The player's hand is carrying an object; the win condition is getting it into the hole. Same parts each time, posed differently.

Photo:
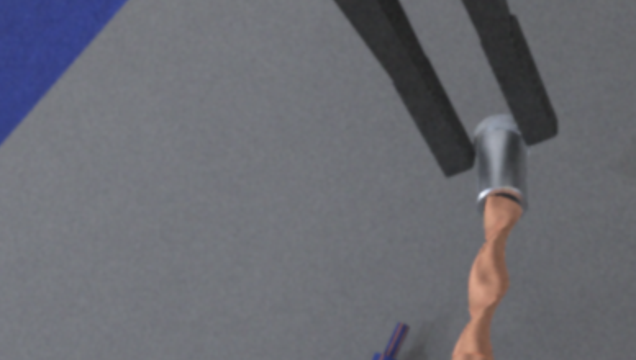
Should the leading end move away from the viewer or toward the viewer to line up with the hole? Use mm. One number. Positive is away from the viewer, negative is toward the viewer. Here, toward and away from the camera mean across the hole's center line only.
+1.6
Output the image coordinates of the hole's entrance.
[502, 206]
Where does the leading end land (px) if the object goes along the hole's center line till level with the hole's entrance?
[504, 202]

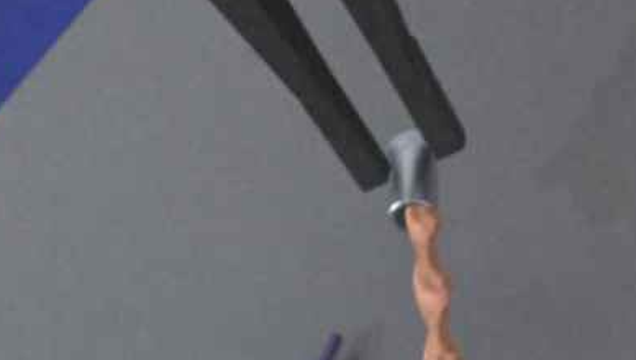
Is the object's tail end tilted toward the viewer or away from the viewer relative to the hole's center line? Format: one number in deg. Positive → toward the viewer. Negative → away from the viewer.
+3
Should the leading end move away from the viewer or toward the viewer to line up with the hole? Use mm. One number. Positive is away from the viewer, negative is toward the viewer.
+5.3
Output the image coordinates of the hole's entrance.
[413, 218]
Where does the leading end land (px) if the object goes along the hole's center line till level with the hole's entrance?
[423, 205]
